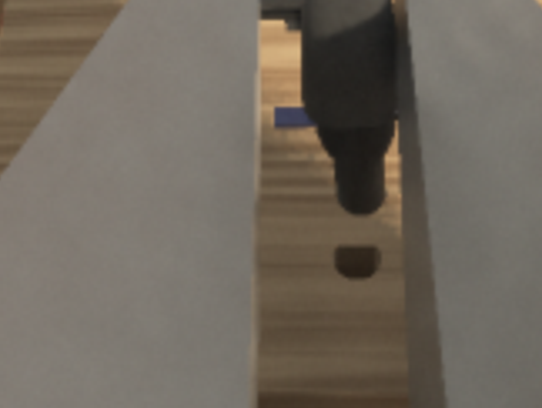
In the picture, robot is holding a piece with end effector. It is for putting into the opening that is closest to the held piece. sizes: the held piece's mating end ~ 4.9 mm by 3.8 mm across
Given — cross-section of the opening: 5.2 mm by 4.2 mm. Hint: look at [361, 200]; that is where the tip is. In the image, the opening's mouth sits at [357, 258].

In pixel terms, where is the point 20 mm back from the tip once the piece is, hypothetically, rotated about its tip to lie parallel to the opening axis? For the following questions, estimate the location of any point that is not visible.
[371, 82]

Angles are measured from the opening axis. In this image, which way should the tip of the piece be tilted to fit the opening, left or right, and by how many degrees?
Left, 4 degrees

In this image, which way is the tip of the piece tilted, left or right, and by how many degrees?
Right, 4 degrees

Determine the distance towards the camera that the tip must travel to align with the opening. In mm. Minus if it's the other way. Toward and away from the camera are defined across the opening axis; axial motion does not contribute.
0.1

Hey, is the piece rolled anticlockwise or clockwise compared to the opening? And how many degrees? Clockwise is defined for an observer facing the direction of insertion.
0°

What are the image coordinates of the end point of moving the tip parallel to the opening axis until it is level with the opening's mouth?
[356, 257]

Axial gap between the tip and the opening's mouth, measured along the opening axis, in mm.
11.8 mm

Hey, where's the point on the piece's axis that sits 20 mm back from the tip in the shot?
[353, 96]

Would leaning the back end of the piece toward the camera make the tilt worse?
Yes
